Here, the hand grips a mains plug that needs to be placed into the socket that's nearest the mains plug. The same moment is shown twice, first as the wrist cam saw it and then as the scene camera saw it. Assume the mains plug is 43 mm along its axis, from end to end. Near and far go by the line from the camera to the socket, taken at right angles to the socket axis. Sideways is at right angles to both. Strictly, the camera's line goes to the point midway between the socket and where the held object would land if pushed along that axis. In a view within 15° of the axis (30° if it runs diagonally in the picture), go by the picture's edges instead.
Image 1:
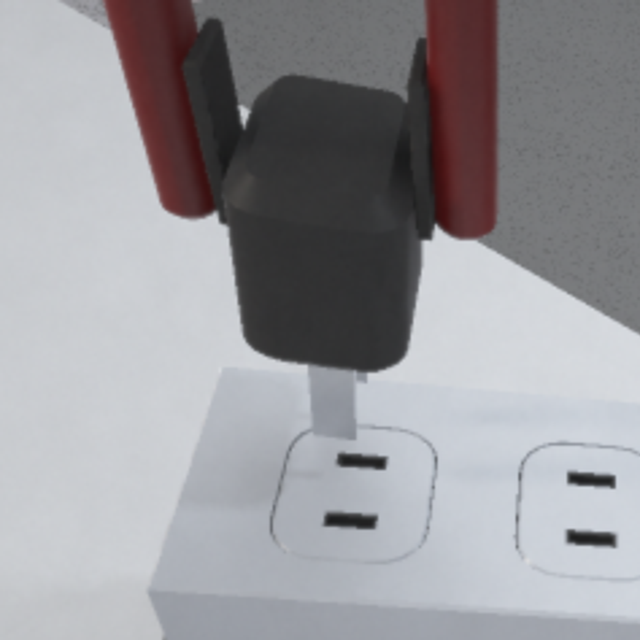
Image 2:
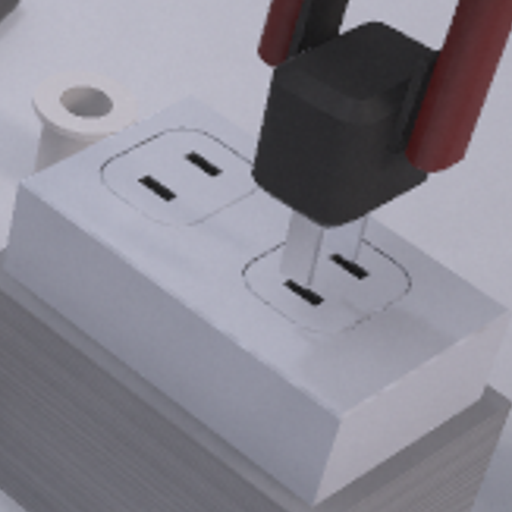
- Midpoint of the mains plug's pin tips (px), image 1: (341, 407)
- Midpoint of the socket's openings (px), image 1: (356, 490)
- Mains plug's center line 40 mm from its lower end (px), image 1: (330, 158)
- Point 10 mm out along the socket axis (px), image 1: (350, 442)
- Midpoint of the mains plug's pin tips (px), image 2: (317, 267)
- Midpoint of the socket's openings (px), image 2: (326, 278)
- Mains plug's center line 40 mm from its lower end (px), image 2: (363, 76)
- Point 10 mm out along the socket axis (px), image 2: (339, 236)
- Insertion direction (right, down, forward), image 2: [-0.06, 0.70, 0.71]
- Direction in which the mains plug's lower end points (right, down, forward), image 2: [-0.03, 0.75, 0.67]
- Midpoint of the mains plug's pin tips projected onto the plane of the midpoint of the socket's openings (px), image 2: (306, 304)
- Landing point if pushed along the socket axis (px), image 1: (347, 449)

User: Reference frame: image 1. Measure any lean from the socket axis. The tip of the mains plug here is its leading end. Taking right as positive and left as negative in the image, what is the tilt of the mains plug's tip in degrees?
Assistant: -3°

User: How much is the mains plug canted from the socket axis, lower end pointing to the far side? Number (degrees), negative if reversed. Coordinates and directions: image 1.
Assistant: 2

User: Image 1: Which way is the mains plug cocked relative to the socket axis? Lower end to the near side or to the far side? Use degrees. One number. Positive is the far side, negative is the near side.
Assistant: 2

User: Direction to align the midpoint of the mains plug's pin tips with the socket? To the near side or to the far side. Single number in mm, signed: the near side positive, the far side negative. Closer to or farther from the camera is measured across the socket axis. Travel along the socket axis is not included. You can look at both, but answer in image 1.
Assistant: 9.0

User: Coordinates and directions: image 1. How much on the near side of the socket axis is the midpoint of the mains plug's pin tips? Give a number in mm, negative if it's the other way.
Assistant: -9.0

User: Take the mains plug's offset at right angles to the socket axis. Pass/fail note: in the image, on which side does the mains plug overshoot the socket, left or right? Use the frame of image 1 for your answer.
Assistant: Left

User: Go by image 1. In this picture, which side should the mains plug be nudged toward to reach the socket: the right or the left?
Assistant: It should be nudged toward the right.

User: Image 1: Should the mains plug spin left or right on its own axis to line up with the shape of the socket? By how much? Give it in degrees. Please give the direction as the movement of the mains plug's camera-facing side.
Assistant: 0 degrees

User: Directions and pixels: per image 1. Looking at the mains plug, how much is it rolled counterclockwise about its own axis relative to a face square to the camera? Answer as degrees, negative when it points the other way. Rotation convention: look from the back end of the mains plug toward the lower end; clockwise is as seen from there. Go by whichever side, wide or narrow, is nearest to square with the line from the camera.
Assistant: -10
